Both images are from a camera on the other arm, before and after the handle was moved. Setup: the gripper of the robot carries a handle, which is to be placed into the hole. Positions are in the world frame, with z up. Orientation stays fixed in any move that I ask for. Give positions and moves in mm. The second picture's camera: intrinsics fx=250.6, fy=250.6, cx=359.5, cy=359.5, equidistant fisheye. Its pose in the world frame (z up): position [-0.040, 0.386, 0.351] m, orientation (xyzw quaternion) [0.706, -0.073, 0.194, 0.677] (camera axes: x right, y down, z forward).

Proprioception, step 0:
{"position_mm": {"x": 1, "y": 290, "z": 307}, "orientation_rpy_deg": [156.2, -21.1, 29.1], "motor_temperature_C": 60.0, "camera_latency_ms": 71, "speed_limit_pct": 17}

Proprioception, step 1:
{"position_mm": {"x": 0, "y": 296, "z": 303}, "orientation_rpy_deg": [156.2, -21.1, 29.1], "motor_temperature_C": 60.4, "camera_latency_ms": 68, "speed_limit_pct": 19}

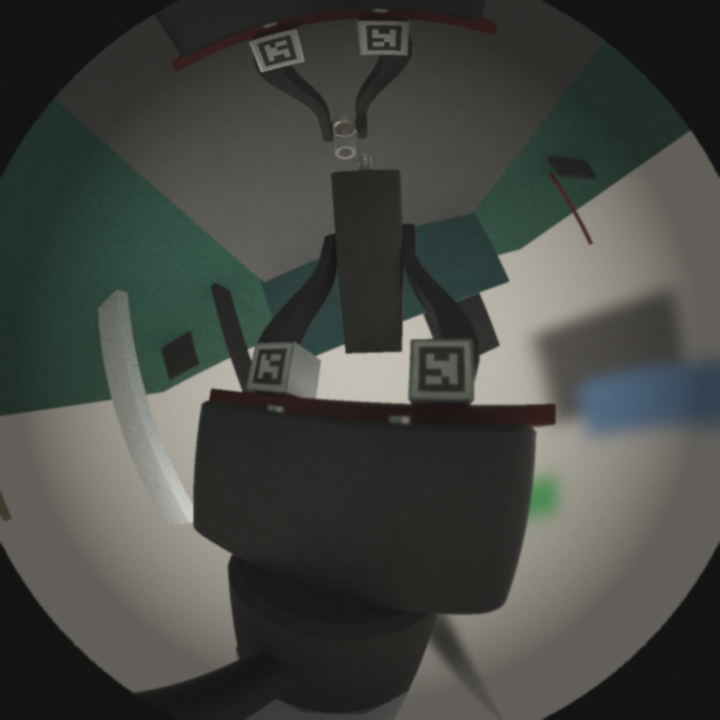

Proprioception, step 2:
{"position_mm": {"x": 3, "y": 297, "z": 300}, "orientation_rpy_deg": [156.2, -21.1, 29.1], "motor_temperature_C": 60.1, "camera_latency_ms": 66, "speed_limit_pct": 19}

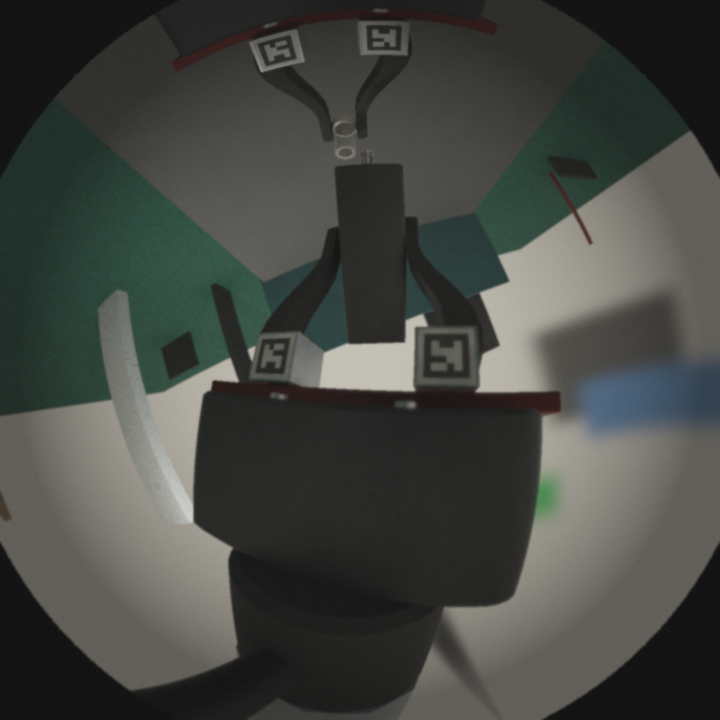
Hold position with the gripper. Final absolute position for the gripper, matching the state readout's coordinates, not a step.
{"x": 3, "y": 297, "z": 300}
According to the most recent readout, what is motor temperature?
60.1 C
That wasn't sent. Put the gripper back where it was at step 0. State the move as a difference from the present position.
{"x": -2, "y": -7, "z": 7}
